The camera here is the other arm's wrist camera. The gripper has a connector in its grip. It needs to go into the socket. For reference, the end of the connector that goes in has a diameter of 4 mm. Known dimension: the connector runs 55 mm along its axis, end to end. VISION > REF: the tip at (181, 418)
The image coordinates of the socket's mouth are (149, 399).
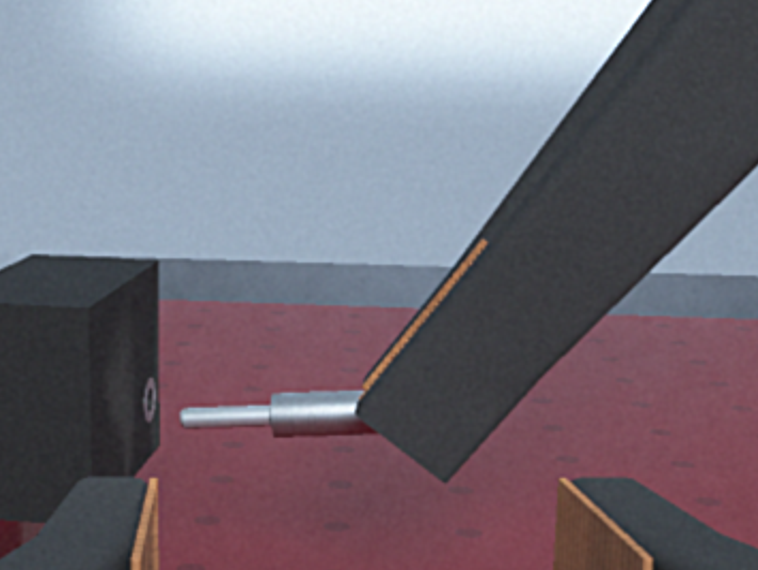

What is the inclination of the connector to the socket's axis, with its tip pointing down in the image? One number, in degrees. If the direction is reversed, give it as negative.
6
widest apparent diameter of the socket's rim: 24 px
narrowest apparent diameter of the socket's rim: 6 px
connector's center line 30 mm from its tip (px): (336, 413)
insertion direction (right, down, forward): [-0.98, -0.07, 0.18]
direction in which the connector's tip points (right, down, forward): [-0.98, 0.03, 0.19]
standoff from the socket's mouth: 6.5 mm
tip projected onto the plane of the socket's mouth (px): (149, 416)
